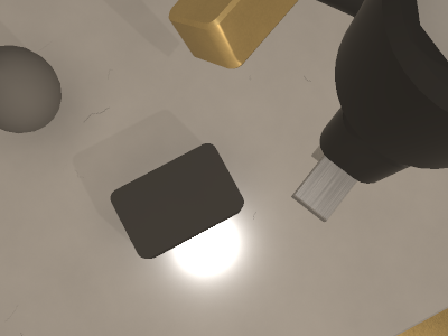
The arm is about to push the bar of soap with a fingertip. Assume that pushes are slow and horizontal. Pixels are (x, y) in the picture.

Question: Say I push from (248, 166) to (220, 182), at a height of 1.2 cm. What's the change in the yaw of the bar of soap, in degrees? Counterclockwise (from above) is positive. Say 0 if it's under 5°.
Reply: 0

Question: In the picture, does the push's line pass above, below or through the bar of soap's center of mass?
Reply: Through it

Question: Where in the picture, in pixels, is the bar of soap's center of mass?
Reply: (178, 202)

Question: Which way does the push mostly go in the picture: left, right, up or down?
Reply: left
